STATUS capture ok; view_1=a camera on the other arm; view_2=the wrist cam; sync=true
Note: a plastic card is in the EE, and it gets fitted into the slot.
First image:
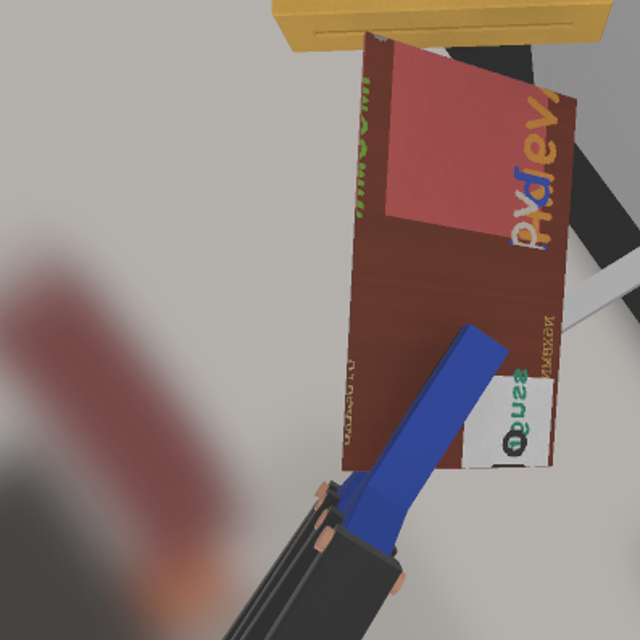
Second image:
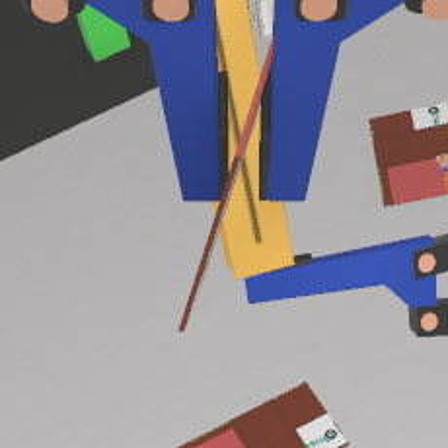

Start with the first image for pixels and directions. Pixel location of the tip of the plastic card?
x=480, y=68
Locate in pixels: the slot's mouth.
x=441, y=29
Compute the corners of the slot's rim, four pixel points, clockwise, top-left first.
x=319, y=32, x=567, y=23, x=566, y=26, x=321, y=35
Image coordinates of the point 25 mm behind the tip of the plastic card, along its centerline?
x=472, y=187
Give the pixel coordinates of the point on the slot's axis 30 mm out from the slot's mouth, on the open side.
x=441, y=171
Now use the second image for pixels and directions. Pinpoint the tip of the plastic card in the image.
x=241, y=158
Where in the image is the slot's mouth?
x=233, y=117
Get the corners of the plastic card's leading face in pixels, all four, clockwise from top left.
x=280, y=29, x=284, y=31, x=205, y=272, x=202, y=270
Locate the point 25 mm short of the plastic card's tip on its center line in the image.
x=240, y=157
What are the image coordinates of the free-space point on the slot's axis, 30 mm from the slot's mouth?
x=238, y=117
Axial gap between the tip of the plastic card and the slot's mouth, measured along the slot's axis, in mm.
8 mm
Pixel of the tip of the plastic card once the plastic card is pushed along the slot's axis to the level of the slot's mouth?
x=239, y=157
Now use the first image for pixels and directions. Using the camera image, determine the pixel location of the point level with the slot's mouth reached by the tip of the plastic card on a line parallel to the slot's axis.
x=480, y=29
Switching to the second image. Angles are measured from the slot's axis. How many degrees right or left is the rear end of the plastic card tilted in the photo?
3° left.
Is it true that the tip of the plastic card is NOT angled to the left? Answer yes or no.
yes
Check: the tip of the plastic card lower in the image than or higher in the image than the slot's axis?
lower
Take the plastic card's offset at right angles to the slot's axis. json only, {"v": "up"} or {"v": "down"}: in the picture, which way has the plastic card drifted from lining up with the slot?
{"v": "down"}
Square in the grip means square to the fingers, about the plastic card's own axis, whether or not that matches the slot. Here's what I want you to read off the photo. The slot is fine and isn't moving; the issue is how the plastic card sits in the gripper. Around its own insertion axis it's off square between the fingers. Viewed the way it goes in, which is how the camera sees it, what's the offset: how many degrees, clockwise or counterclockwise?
21 degrees clockwise
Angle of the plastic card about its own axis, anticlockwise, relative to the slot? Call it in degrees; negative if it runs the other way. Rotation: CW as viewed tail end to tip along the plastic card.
-35
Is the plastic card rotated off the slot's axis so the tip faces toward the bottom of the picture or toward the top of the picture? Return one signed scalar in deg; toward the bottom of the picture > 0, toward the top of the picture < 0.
3
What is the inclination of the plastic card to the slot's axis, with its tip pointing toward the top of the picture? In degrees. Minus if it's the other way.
-3
